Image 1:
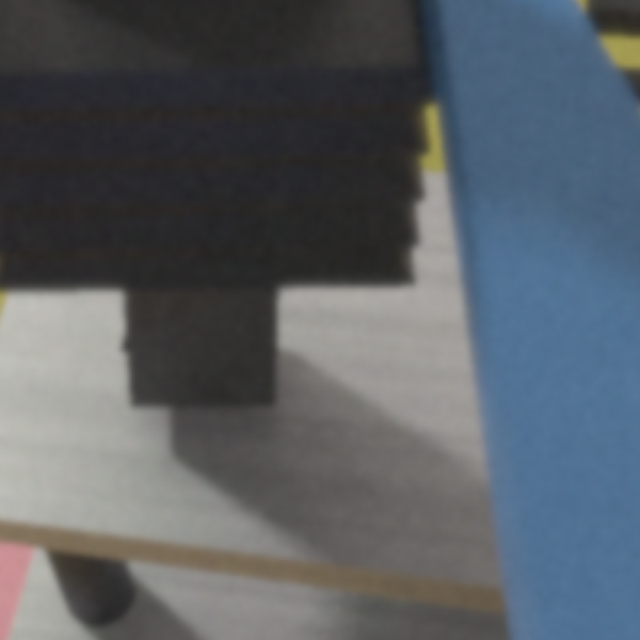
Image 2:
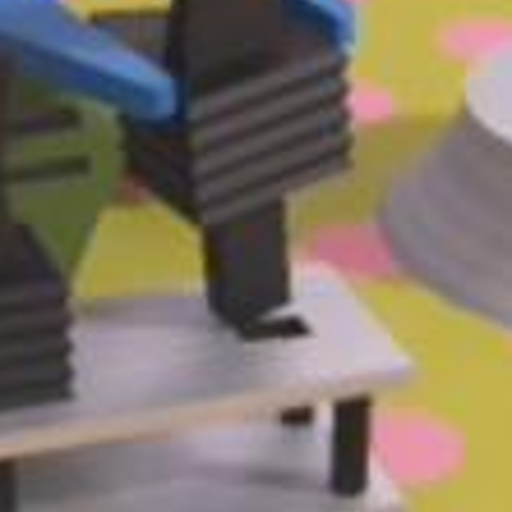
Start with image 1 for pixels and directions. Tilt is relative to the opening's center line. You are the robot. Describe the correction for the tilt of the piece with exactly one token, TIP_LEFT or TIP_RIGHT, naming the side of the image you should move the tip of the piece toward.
TIP_RIGHT
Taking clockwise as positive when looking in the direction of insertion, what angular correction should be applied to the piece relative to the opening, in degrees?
13°
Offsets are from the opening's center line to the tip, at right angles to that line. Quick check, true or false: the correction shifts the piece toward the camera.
False
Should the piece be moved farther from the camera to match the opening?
Yes
